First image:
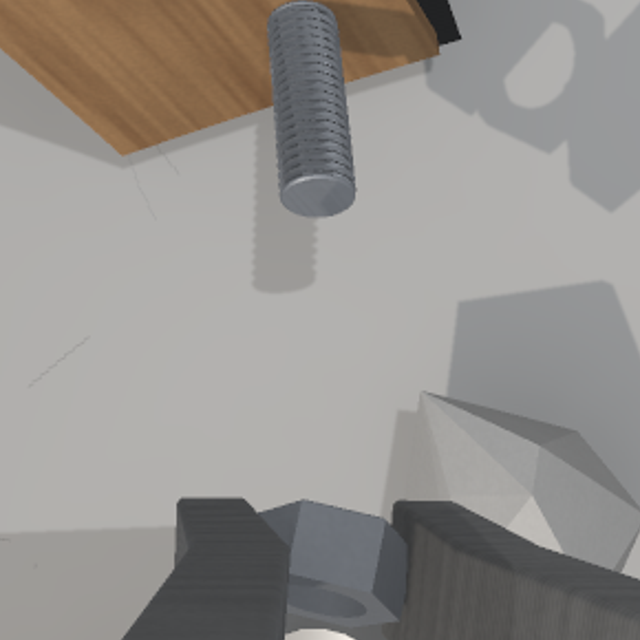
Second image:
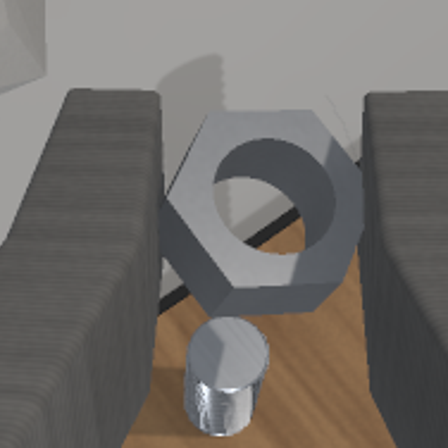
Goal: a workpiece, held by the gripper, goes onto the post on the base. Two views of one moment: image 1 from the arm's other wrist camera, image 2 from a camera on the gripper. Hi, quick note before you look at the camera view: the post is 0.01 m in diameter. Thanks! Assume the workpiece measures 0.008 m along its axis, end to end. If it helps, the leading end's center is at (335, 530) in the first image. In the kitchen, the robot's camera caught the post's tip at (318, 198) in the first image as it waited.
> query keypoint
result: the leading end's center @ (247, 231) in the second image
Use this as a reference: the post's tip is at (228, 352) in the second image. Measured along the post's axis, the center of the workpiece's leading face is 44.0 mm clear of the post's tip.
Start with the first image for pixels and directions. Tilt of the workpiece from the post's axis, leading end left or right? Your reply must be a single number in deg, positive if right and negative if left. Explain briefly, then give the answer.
Leading end at (335, 530)
10 mm back along its center line: (317, 614)
If it were straight, that would be at (336, 616)
The difference has a component of 19.5 px left
At about 8.97 px/mm, that's 19.5 / 8.97 = 2.2 mm
Its tail end leans asin(2.2 / 10) = 13° that way, so its leading end points right
=> 13

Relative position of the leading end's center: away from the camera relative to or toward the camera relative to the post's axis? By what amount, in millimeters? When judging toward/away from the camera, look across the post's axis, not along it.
0.2 mm away
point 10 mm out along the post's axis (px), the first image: (323, 266)
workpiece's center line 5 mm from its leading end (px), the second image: (263, 210)
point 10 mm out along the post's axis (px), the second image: (231, 331)
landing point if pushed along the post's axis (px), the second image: (228, 350)
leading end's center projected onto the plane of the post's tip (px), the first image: (317, 199)
